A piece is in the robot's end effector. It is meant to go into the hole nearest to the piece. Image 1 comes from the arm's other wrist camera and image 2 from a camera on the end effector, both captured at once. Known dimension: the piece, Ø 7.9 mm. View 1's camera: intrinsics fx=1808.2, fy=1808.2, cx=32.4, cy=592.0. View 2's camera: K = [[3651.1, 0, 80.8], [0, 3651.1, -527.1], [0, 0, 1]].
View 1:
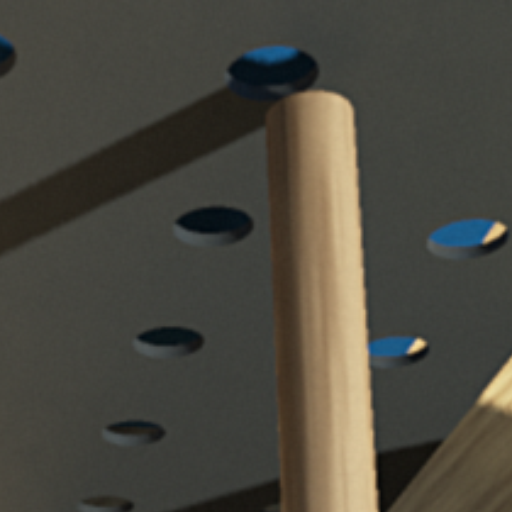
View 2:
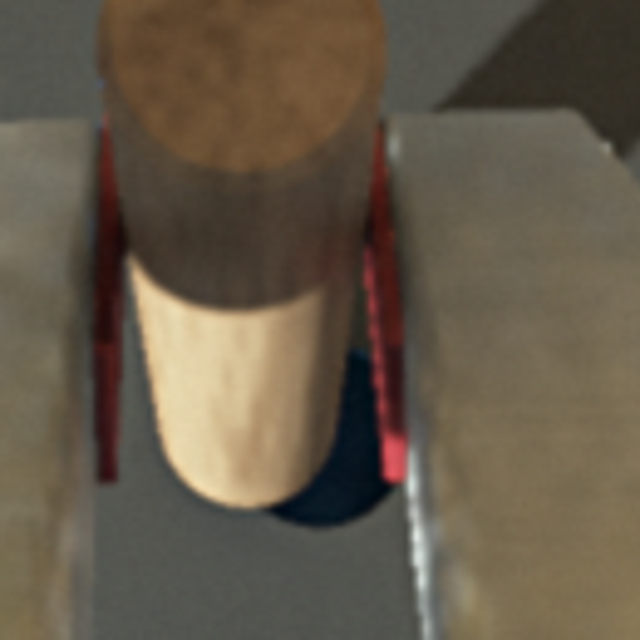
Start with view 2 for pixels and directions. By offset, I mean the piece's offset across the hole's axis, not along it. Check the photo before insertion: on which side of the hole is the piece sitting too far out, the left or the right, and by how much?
The left, 3.2 mm
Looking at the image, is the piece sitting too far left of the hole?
Yes
